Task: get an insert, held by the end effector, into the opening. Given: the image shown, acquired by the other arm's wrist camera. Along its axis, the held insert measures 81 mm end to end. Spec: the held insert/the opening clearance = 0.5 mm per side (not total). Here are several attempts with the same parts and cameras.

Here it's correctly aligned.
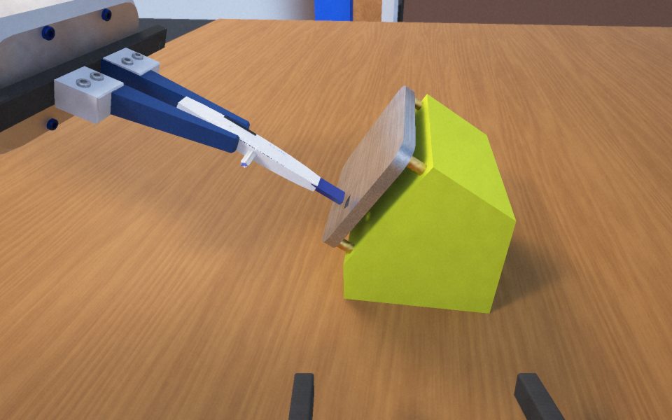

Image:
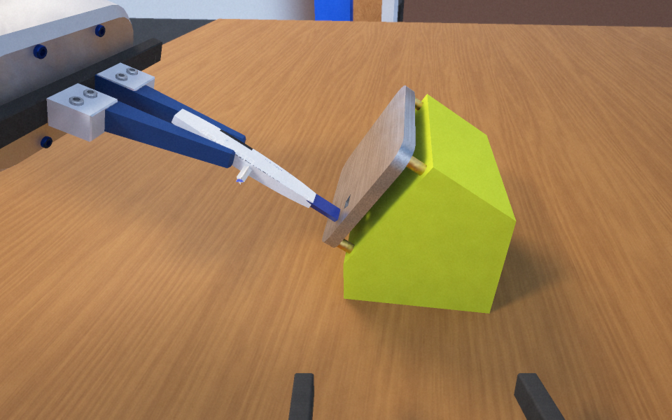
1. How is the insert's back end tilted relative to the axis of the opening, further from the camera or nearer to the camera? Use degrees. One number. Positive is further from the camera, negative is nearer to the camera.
-1
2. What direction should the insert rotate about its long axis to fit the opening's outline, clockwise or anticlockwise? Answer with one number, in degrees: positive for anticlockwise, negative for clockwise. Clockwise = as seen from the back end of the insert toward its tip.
0

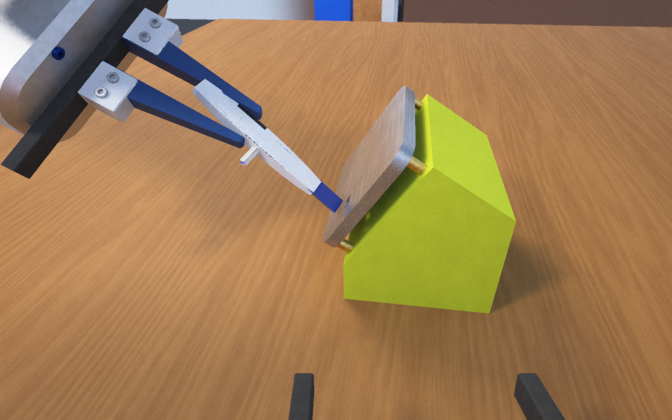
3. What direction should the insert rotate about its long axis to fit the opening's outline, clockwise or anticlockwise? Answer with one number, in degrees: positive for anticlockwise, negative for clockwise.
21

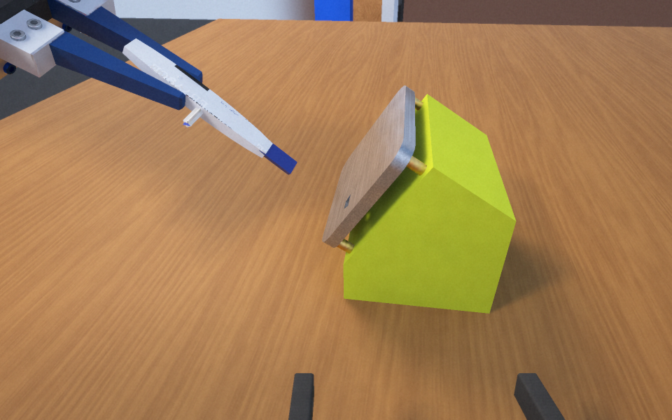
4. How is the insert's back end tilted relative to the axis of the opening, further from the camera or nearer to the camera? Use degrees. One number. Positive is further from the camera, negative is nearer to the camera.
-4
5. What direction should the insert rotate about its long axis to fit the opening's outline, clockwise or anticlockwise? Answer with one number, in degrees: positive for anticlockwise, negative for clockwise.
14

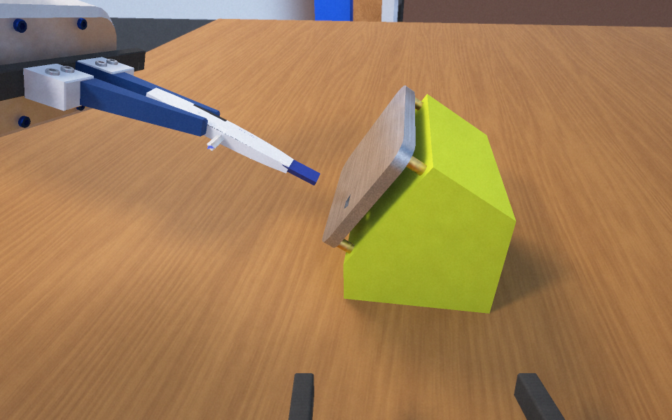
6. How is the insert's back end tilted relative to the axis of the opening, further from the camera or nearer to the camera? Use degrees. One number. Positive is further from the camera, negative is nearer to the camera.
6
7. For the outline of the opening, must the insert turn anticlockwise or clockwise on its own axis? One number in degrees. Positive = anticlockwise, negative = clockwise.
-1

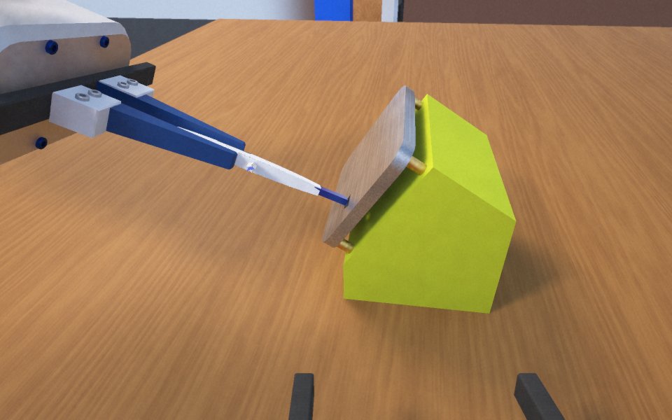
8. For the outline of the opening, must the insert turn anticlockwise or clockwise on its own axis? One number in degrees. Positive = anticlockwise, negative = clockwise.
-26

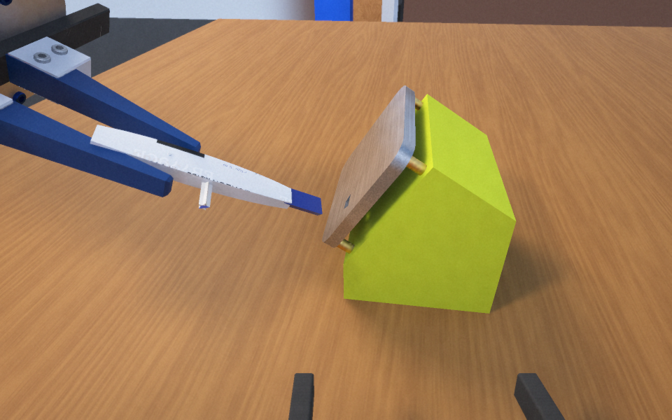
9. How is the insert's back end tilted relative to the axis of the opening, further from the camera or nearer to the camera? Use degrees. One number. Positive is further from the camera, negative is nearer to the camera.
-18
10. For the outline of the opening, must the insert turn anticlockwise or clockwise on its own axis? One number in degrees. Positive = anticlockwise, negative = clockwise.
6
